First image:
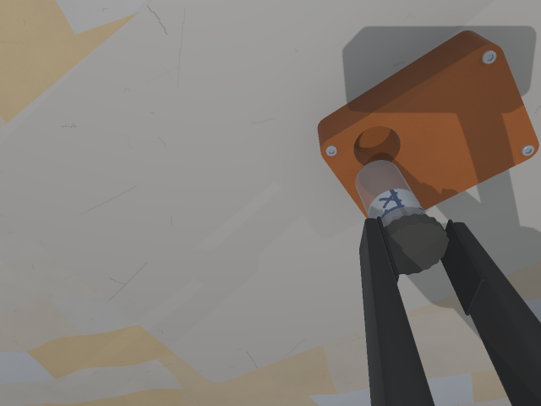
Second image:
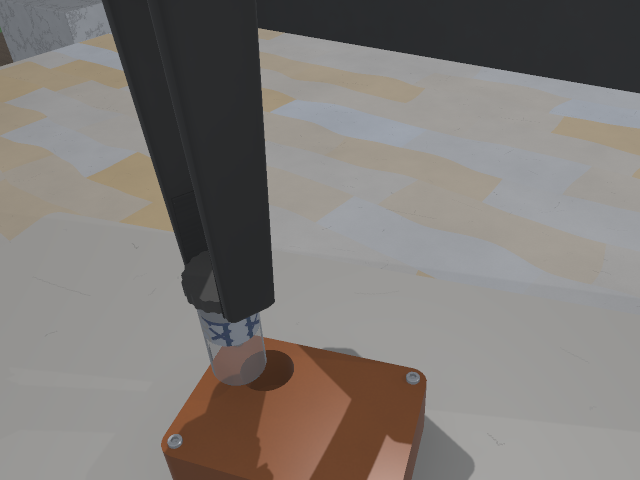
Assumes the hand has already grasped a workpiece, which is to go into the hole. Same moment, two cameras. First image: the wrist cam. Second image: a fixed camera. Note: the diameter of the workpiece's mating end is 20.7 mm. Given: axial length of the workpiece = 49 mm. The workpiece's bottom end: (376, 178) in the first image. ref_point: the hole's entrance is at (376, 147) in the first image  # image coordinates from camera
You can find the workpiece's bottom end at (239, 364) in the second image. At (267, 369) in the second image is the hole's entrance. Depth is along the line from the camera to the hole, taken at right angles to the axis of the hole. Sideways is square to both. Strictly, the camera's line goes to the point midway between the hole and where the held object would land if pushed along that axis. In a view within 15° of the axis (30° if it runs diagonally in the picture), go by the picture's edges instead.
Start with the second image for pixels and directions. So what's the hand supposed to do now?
Tilt the workpiece's tail end 6° away from the viewer, pivoting on its tip. Move the workpiece 10.0 mm to the right and 3.7 mm away from the viewer. Then push it straight in.
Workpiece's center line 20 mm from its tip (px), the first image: (389, 203)
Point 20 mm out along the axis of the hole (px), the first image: (385, 168)
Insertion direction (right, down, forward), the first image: [0.03, -0.56, 0.83]
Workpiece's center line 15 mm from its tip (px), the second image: (234, 339)
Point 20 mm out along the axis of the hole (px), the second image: (261, 333)
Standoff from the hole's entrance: 10.2 mm
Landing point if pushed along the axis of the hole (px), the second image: (243, 382)
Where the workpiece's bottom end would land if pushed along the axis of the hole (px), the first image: (372, 167)
